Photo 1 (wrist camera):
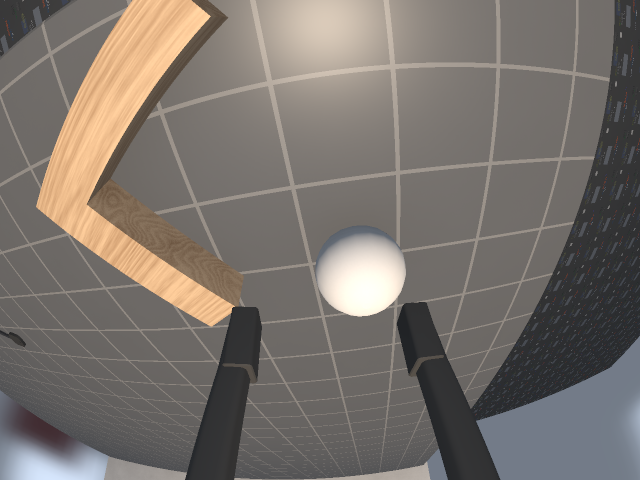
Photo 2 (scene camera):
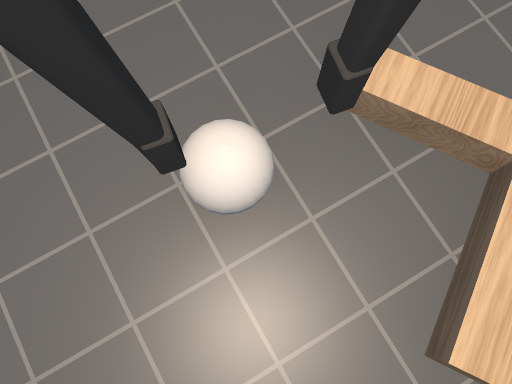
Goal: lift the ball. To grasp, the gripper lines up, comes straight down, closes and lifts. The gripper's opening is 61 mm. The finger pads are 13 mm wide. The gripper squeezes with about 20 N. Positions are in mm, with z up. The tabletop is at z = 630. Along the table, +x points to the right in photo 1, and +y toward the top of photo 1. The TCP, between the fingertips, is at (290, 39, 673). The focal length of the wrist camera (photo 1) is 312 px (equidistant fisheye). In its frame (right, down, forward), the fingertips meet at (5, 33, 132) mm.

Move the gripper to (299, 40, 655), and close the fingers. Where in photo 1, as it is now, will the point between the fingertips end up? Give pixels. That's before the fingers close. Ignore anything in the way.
(348, 284)

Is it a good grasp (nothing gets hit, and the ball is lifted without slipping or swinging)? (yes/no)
yes
